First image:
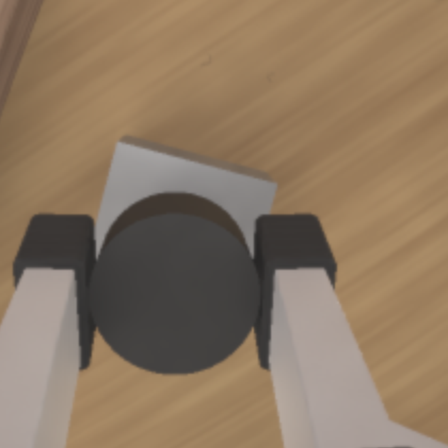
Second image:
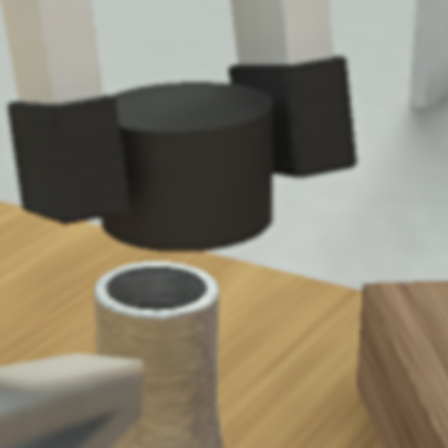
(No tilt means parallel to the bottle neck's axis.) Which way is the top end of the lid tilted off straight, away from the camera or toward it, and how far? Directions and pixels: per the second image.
Away from the camera, 2 degrees

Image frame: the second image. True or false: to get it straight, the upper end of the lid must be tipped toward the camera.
True

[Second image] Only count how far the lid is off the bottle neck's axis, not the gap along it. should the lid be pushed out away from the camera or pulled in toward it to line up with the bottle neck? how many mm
pushed out away from the camera, 11 mm

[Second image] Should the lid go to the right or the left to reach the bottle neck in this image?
The left

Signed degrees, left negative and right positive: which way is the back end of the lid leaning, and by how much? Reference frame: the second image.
-2°

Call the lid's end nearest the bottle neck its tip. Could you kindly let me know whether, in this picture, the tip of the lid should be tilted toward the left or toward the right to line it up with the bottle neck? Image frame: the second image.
The tip should be tilted toward the left.
